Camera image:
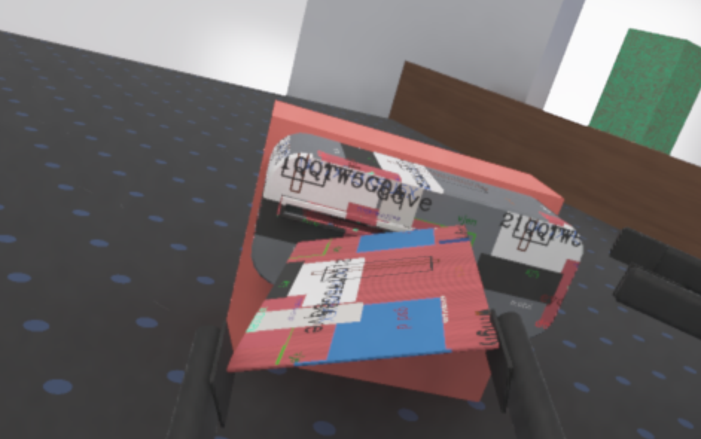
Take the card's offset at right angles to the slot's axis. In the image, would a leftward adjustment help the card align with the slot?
Yes
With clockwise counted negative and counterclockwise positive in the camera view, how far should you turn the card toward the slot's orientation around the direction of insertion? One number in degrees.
-24°
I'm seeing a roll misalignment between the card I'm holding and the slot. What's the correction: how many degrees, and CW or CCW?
24° CW
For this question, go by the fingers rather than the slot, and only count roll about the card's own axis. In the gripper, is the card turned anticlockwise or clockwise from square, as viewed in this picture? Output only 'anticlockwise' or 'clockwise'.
anticlockwise
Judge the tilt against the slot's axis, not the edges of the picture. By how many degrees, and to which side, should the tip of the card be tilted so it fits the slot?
9° to the left
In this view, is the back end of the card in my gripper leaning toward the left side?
Yes
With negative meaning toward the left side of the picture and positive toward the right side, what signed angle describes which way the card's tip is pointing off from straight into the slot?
+9°
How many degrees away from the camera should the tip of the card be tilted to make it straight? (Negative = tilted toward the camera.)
-6°
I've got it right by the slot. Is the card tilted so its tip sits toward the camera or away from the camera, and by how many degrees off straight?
Tip away from the camera, 6°
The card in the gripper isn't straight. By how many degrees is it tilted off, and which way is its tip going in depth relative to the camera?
6°, tip away from the camera
